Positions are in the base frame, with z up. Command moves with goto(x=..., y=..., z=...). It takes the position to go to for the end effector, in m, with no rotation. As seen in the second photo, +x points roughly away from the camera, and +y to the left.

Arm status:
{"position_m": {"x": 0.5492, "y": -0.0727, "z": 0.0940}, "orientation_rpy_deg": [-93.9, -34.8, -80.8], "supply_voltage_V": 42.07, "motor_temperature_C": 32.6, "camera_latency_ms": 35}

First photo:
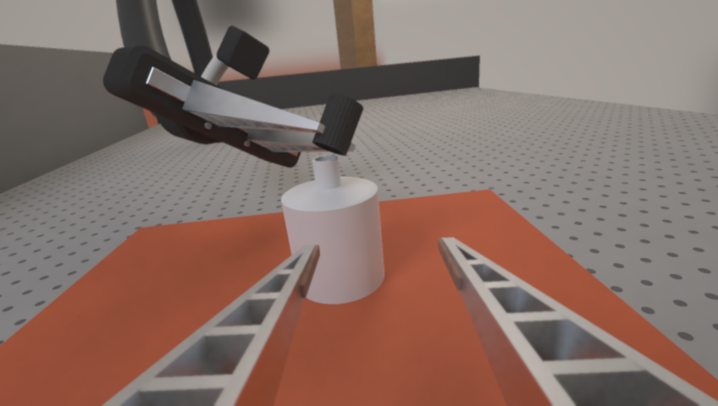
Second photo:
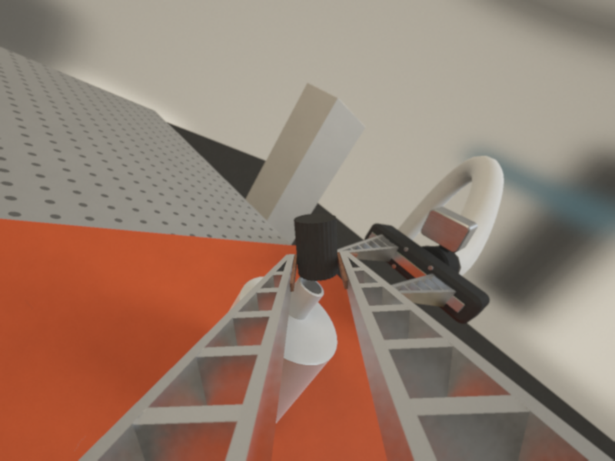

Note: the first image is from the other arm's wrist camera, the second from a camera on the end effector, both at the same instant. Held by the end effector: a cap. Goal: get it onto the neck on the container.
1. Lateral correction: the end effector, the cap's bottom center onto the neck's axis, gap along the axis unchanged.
goto(x=0.5444, y=-0.0733, z=0.0940)

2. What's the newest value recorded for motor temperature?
32.6 C

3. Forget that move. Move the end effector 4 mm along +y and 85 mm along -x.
goto(x=0.4642, y=-0.0687, z=0.0940)
